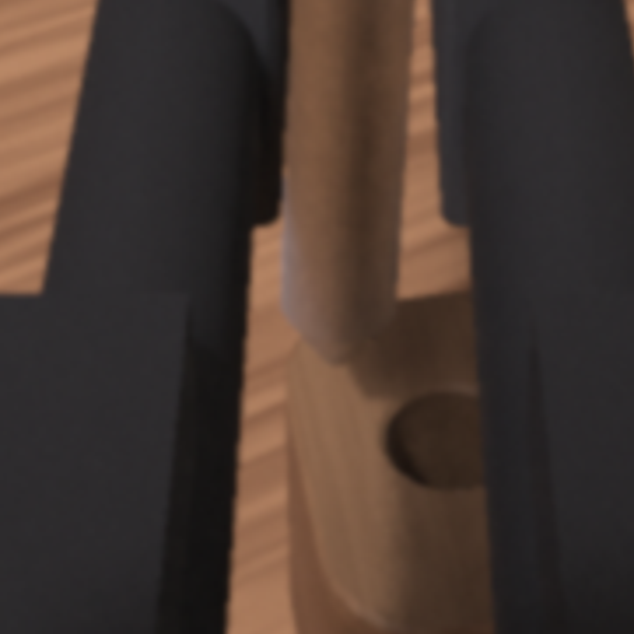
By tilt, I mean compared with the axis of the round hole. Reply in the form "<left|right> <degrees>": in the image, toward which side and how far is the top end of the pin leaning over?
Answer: right 2.3
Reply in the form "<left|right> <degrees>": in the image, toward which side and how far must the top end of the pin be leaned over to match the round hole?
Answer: left 2.3
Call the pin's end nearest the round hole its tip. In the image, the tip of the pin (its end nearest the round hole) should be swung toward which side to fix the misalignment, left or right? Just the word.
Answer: right
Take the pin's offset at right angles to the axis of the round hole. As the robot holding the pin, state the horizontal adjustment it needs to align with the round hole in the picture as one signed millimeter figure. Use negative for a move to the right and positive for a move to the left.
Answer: -7.9 mm
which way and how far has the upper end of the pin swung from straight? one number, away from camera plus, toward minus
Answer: +2.8°
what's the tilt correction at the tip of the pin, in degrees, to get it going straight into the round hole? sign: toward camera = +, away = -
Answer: -2.8°
